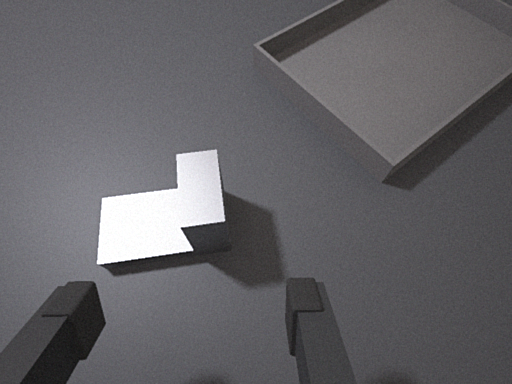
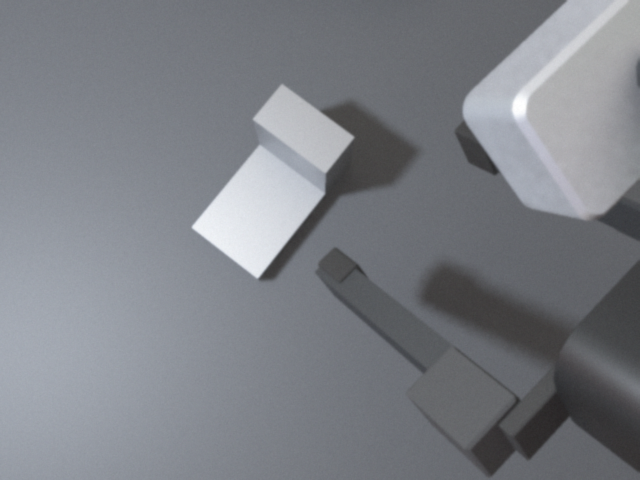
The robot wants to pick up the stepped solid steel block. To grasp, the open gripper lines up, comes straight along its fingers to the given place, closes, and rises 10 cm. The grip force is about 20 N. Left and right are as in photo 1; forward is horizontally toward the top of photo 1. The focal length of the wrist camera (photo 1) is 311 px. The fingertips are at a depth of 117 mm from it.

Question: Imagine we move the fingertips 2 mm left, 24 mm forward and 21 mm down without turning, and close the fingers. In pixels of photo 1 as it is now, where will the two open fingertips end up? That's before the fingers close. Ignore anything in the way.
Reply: (129, 255) and (276, 253)

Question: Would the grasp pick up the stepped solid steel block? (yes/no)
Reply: no

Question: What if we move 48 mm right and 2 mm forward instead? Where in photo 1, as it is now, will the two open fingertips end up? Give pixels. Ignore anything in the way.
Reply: (229, 298) and (410, 294)

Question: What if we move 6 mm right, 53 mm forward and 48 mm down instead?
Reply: (168, 219) and (285, 217)

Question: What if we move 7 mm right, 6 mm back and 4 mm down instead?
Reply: (121, 322) and (304, 319)

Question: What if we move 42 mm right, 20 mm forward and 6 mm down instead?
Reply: (218, 256) and (381, 253)
